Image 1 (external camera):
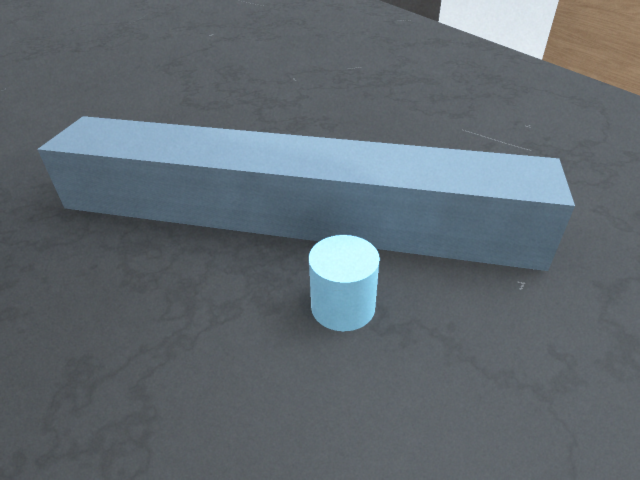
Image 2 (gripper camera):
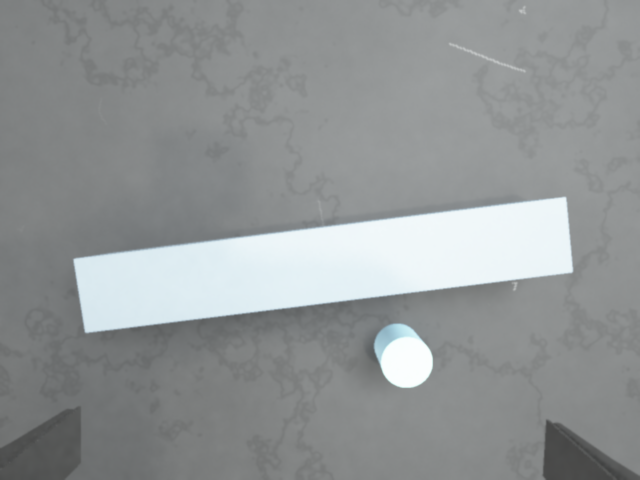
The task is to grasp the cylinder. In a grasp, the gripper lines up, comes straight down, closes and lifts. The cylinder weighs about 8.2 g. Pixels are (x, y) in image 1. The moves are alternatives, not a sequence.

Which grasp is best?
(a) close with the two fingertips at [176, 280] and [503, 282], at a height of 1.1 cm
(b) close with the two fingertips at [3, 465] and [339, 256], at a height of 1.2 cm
(a)

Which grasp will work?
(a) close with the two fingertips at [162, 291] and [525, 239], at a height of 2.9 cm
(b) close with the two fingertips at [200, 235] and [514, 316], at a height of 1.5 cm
(b)

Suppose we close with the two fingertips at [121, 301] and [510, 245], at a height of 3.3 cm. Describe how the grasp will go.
The fingers miss it, and close on air.

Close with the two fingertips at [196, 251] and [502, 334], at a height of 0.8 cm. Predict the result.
It's held firmly, and lifts cleanly.

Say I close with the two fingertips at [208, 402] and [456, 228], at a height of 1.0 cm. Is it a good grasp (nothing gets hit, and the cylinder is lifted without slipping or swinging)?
No

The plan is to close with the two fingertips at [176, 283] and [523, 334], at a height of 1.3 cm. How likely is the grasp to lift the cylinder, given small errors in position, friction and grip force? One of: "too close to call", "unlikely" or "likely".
too close to call
